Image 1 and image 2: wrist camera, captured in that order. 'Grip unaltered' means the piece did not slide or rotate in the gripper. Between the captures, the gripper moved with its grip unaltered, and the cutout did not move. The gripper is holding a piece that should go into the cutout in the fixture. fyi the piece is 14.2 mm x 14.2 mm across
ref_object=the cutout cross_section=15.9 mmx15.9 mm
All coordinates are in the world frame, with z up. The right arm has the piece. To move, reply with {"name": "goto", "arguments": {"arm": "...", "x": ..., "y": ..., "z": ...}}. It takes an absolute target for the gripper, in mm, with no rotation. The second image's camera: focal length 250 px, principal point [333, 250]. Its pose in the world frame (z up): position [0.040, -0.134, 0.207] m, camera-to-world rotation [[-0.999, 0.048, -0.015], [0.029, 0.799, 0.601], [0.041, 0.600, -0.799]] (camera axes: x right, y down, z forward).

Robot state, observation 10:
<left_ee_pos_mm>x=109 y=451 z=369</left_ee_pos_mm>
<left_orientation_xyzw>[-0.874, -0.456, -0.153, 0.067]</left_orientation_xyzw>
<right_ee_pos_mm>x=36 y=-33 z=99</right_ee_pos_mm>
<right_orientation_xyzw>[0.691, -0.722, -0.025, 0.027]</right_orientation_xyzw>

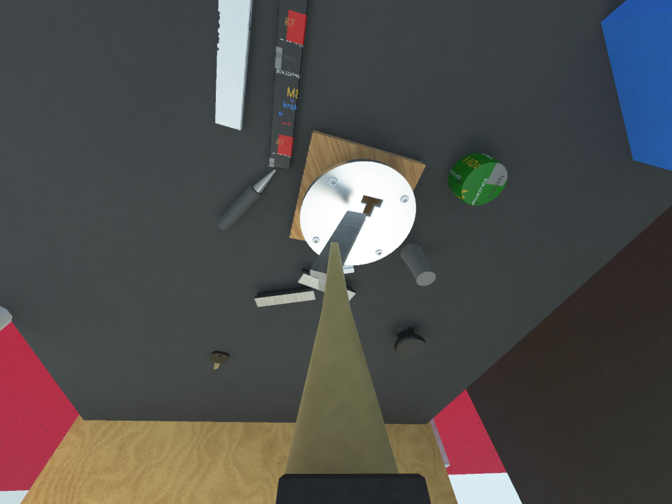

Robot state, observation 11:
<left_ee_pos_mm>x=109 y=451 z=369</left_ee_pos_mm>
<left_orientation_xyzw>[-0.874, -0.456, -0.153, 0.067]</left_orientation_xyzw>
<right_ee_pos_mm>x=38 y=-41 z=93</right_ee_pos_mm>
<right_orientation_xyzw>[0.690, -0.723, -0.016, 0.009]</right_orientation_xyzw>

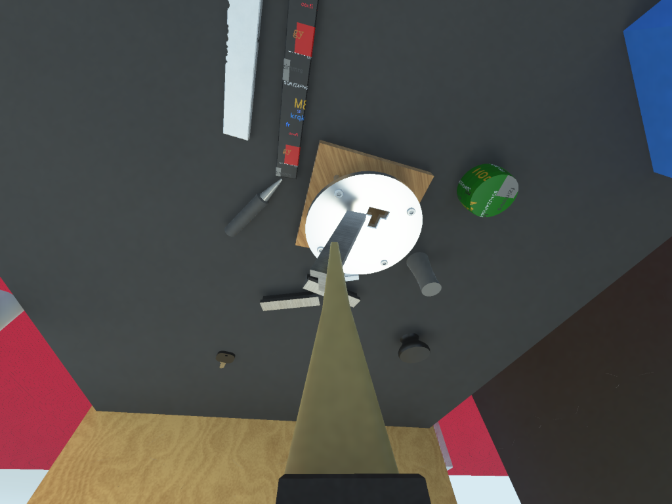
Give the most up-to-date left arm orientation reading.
[-0.874, -0.456, -0.153, 0.067]
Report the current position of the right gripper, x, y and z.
x=38 y=-41 z=93
